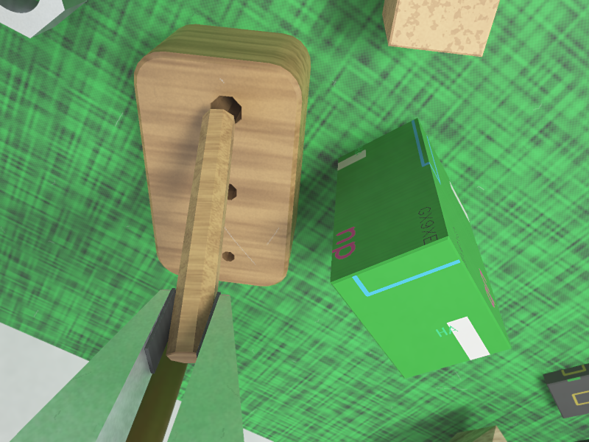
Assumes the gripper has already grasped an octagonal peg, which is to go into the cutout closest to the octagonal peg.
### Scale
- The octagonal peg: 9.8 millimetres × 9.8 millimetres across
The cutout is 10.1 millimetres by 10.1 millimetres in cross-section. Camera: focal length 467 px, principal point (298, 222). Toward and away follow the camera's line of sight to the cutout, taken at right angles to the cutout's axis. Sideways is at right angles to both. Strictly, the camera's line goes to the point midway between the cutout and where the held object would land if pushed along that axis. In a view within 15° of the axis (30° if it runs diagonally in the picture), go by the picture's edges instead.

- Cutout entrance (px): (226, 111)
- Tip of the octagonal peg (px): (219, 119)
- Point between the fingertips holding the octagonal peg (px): (198, 301)
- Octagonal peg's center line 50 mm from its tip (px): (200, 261)
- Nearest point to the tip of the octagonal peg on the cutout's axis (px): (222, 118)
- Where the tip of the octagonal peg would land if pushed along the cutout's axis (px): (223, 112)
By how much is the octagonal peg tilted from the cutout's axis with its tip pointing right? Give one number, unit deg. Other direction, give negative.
-17
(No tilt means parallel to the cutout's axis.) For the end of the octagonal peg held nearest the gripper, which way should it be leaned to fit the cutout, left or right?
left
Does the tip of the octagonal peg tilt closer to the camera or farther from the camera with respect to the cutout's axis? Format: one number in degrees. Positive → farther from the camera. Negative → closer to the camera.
-18
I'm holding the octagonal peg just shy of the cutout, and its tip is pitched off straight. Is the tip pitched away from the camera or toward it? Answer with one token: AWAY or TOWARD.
TOWARD
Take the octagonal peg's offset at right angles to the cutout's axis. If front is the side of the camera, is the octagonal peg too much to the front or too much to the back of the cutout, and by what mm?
Too much to the back, 1 mm.
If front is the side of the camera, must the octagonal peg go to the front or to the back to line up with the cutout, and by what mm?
To the front, 1 mm.
